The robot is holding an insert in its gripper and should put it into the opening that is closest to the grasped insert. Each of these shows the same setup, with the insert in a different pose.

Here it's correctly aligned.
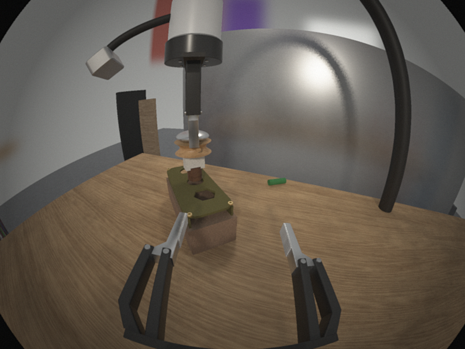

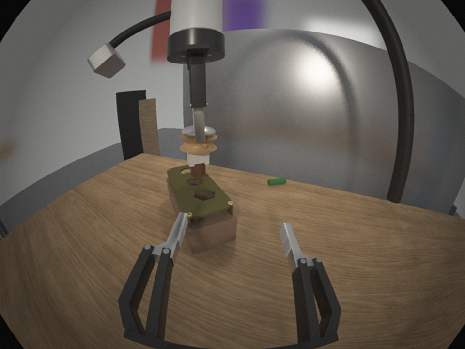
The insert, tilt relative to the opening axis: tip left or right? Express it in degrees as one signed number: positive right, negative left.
-3
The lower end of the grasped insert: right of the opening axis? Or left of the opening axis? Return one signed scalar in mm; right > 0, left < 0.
5
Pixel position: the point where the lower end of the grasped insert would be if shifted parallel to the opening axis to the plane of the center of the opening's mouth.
[198, 181]
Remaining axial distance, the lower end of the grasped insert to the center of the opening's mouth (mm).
12 mm

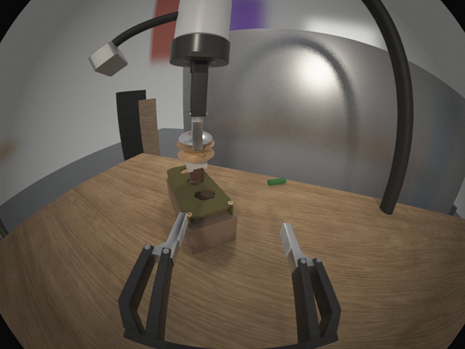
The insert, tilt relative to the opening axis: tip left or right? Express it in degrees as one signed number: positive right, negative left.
0
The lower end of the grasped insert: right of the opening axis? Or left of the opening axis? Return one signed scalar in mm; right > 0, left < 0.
4
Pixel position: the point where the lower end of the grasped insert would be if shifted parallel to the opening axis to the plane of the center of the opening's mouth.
[197, 179]
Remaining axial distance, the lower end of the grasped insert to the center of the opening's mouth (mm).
4 mm

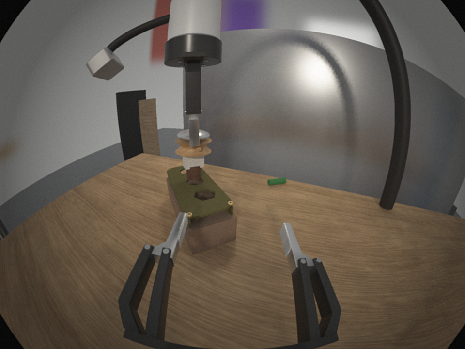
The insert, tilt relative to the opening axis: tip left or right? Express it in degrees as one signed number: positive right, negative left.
-3
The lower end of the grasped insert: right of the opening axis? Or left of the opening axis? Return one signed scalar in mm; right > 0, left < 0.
-2
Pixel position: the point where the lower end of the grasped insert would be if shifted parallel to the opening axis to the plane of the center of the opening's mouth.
[193, 180]
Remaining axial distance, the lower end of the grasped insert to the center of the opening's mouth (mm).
5 mm

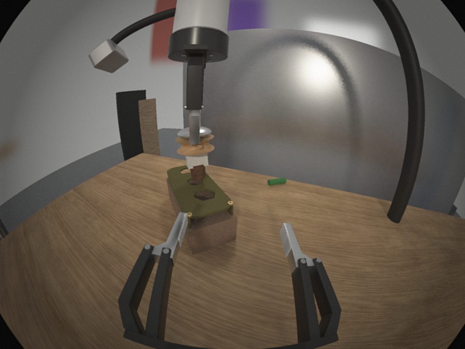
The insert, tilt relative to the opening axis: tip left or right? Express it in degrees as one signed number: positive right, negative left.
2
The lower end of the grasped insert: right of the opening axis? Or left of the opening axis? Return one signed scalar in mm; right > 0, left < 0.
6
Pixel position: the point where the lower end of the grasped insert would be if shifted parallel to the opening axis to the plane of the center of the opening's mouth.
[198, 182]
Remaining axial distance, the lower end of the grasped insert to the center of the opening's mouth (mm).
11 mm
